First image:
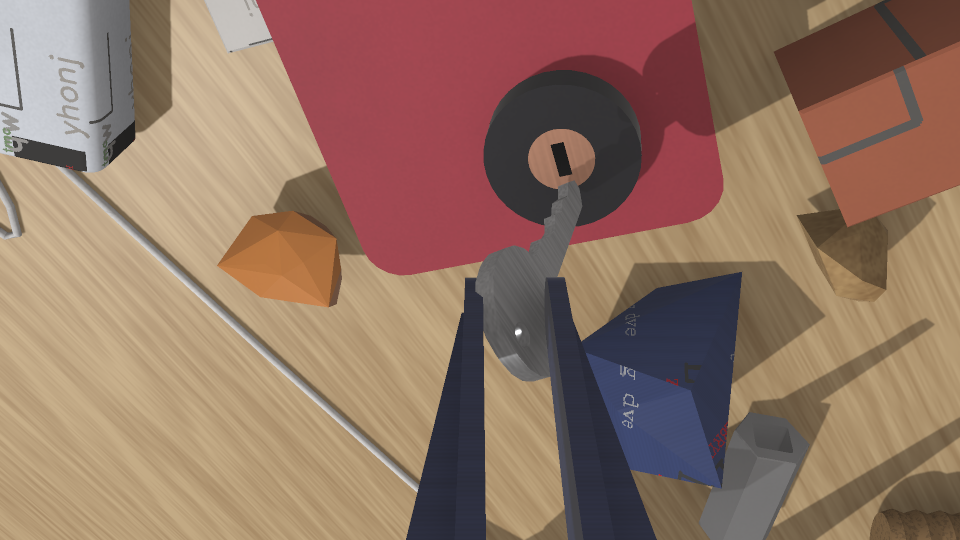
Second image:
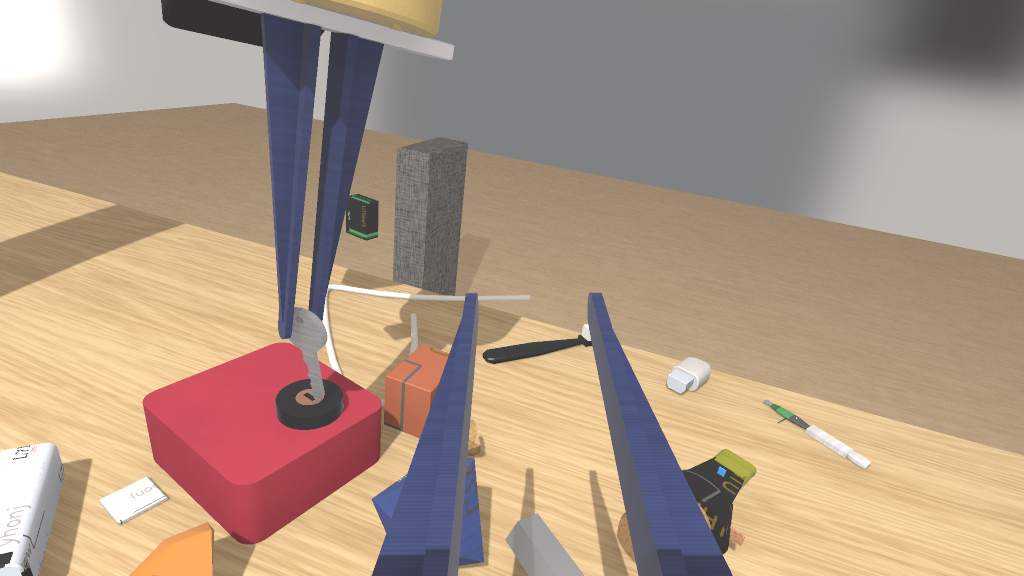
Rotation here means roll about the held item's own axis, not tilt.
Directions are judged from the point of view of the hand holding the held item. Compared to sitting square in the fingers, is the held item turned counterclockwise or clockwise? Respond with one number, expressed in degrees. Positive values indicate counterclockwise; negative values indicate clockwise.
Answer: 32.6
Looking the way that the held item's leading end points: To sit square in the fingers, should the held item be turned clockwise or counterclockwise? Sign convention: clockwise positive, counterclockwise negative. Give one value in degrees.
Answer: 32.6
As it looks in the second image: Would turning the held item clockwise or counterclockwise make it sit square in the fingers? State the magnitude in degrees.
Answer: clockwise, 32.6°
